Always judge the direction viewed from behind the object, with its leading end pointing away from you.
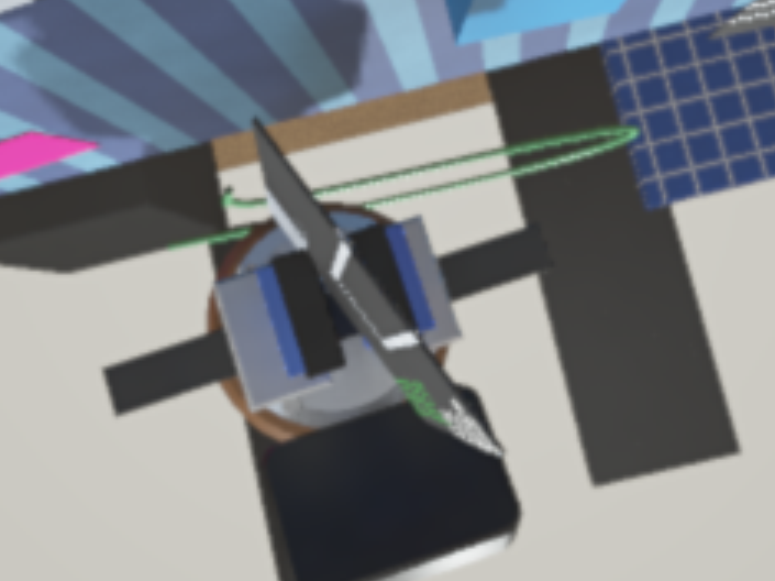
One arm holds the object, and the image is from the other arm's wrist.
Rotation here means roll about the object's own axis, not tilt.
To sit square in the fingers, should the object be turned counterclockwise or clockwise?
Counterclockwise
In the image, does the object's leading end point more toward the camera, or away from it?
Toward
